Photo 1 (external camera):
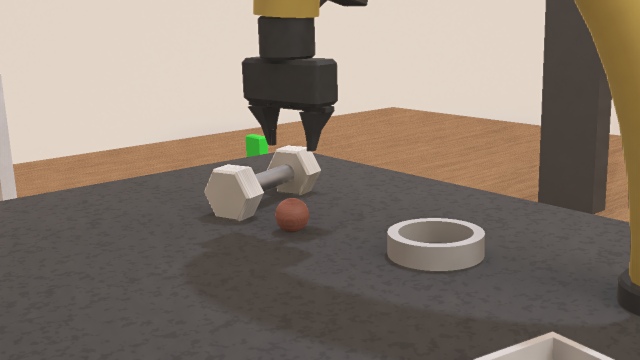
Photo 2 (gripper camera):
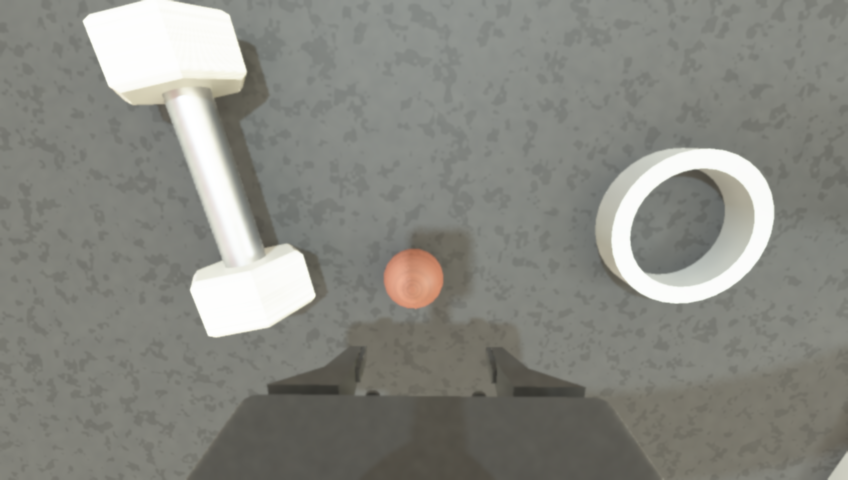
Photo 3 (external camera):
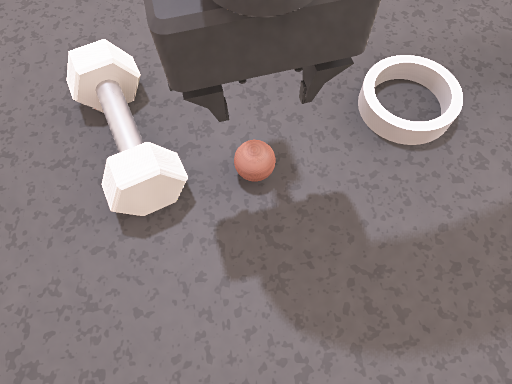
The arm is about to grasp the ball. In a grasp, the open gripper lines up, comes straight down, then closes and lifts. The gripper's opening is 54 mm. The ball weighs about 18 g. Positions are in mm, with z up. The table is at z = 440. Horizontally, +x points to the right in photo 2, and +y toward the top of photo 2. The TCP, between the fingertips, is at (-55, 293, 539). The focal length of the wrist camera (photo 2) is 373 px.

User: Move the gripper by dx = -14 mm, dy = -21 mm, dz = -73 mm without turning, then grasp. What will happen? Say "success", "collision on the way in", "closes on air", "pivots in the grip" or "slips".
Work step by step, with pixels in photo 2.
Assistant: Open fingertips: (364, 319) and (446, 319)
Their height above the table: 26 mm
Way in: clear.
Between the pads: nothing. They close 5 mm to the side of it.
Answer: closes on air

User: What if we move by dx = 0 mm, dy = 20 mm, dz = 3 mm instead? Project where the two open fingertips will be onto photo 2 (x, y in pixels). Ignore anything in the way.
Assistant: (364, 315) and (488, 316)

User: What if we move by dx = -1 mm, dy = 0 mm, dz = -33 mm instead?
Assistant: (374, 318) and (474, 319)
